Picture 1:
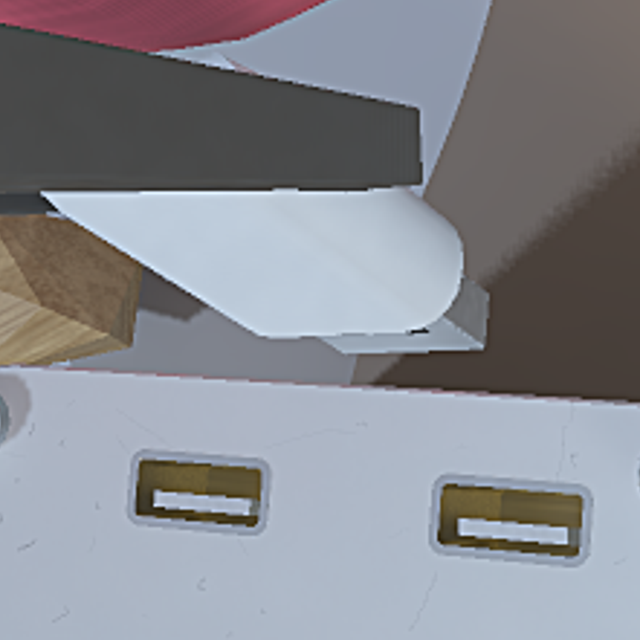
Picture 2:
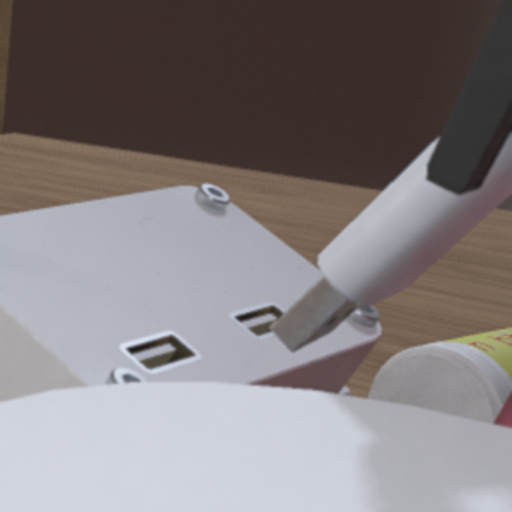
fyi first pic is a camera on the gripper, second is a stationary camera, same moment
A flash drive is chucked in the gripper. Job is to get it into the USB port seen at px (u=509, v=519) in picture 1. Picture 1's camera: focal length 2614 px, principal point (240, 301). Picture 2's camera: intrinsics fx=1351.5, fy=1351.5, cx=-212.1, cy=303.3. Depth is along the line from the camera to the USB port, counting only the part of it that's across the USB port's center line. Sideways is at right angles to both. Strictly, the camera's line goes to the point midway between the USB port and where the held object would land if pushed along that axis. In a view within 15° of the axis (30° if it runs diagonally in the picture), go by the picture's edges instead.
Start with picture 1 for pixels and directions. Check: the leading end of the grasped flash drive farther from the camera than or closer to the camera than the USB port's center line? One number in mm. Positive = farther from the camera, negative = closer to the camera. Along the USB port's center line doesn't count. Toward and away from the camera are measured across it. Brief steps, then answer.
Picture 1: leading end at (416, 324), USB port at (509, 519)
Picture 2: leading end at (299, 330), USB port at (160, 352)
Let g be the gap along the axis, d the offset away from picture 1's camera, and s the offset downward in picture 1
s ≈ -14.0 mm
In picture 1 it looks 8.4 mm out along the axis: 0.4 g + 0.91 d + 0.07 s = 8.4
In picture 2 it looks 12.0 mm out along the axis: 0.88 g + 0.42 d + 0.22 s = 12.0
Solving: g = 15.5 mm, d = 3.5 mm
Answer: 3.5

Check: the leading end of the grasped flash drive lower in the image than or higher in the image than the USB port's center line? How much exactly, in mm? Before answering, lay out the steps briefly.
Leading end at (416, 324), USB port at (509, 519)
Gap along the axis ≈ 15.4 mm
Pushed straight in, it lands at (497, 343)
Its miss has a component of 172.0 px up in the image
Scale that way ≈ 12.32 px/mm
Offset = 172.0 / 12.32 = 14.0 mm
Answer: 14.0 mm higher

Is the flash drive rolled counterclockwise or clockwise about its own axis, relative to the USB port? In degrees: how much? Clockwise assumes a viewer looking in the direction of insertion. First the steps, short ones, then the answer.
Across its leading end, its midline runs from (413, 352) to (418, 296)
Matched to the USB port, that would run from (411, 352) to (420, 296)
So it's rolled about 5° counterclockwise
Answer: 5 degrees counterclockwise

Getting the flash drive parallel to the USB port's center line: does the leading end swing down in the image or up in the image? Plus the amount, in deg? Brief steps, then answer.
Leading end at (416, 324)
20 mm back along its center line: (299, 241)
If it were straight, that would be at (291, 295)
The difference has a component of 54.2 px up in the image
At about 14.25 px/mm, that's 54.2 / 14.25 = 3.8 mm
Its rear end leans asin(3.8 / 20) = 11° that way, so its leading end points down in the image
Answer: 11 degrees up
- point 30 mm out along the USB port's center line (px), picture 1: (338, 503)
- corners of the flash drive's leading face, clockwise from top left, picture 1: (348, 299), (490, 293), (485, 350), (342, 355)
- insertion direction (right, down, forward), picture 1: [0.49, 0.11, 0.86]
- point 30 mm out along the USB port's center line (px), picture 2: (266, 184)
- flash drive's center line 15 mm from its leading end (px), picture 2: (377, 258)
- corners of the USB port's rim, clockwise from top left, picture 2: (123, 348), (172, 334), (197, 355), (148, 370)
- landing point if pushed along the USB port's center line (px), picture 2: (242, 413)

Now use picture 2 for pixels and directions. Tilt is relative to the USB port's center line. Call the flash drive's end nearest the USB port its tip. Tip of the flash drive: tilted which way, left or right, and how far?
10° to the left

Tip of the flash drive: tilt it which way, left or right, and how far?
10° to the right

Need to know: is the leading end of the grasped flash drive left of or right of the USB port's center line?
right

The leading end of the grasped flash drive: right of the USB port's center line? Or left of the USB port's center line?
right
